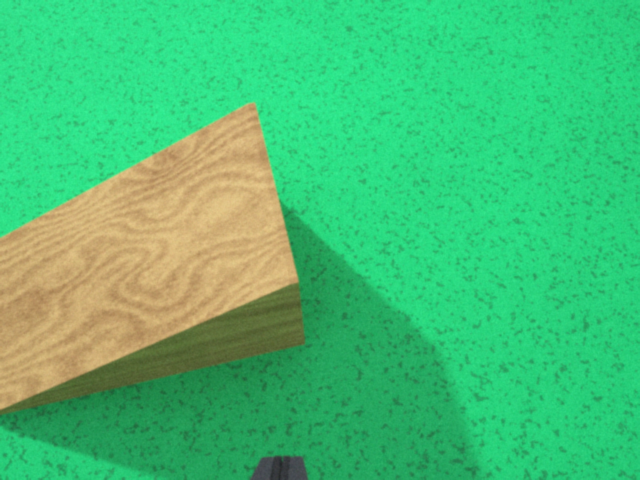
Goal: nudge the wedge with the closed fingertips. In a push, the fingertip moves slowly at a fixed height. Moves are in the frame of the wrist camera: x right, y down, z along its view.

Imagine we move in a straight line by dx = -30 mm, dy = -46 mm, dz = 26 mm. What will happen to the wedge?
It slides along with almost no turn.

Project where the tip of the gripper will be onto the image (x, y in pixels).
(176, 258)

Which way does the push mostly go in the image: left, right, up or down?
up
